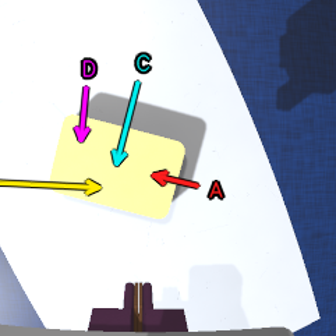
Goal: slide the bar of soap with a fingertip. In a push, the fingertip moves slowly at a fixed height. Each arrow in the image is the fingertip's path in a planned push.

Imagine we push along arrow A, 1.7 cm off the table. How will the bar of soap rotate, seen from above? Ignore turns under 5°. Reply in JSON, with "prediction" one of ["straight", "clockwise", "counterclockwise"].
{"prediction": "straight"}
